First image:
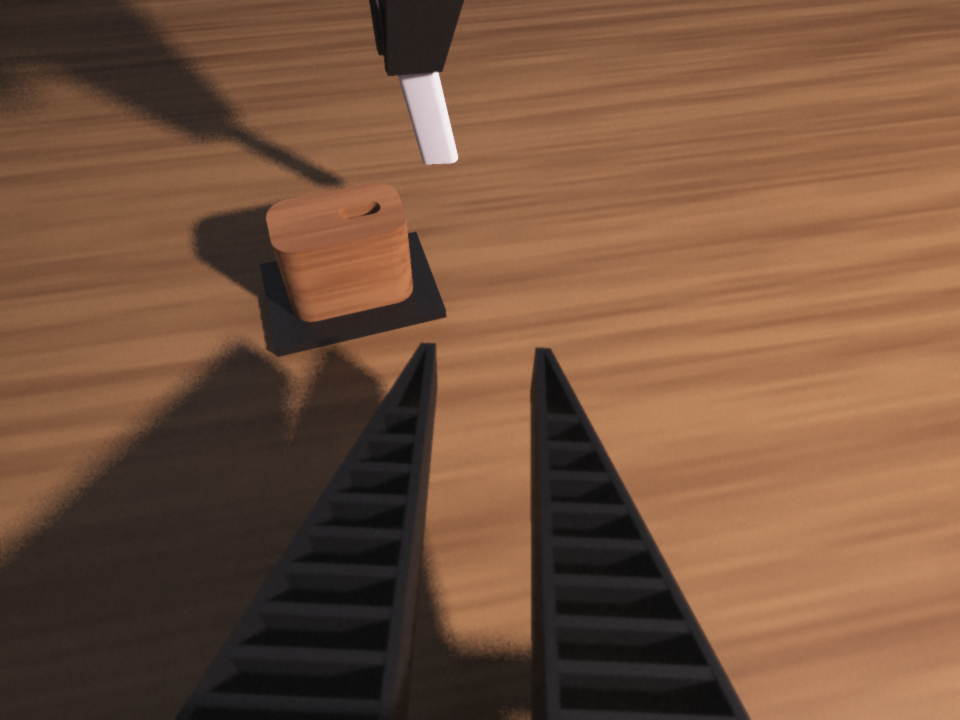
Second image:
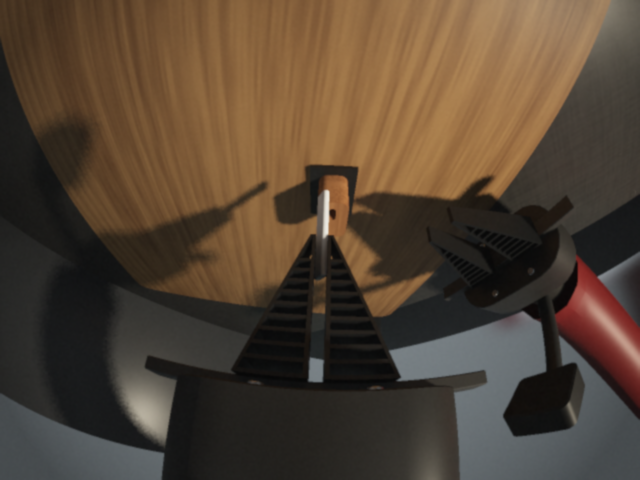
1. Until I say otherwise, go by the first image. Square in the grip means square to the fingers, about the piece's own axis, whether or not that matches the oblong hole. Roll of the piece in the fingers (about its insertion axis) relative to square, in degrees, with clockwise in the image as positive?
24°
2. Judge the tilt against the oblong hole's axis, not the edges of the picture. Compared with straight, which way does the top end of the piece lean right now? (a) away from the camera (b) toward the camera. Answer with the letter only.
b
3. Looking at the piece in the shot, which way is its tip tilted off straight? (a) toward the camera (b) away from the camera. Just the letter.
b
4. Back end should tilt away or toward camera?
away
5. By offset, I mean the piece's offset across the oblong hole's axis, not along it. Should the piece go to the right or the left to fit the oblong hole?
It should go to the left.
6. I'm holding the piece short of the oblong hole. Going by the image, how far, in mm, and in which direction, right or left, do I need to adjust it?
21.3 mm, left
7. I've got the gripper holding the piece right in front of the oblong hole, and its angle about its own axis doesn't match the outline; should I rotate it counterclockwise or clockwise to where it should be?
Rotate it 24° counterclockwise.
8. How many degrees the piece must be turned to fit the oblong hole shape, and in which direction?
24° counterclockwise
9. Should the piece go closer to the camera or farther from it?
Closer
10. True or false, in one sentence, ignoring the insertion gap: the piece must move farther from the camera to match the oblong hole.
False, it must not move farther from the camera.
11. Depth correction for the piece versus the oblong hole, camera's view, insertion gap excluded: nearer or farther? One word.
nearer
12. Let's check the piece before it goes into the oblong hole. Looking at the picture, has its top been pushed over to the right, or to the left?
Left
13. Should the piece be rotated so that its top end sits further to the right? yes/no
yes
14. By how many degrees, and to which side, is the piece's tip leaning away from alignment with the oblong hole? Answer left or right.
10 degrees, right
